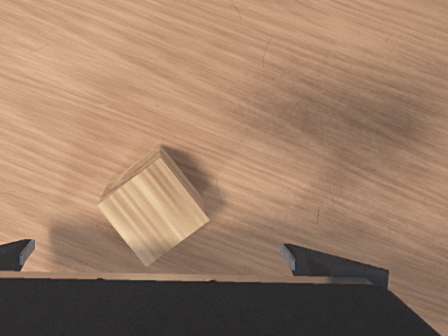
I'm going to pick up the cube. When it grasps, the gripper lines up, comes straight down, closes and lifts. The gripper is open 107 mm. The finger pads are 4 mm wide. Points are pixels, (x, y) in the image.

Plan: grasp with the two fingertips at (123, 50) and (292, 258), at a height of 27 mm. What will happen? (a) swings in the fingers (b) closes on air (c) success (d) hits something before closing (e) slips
b
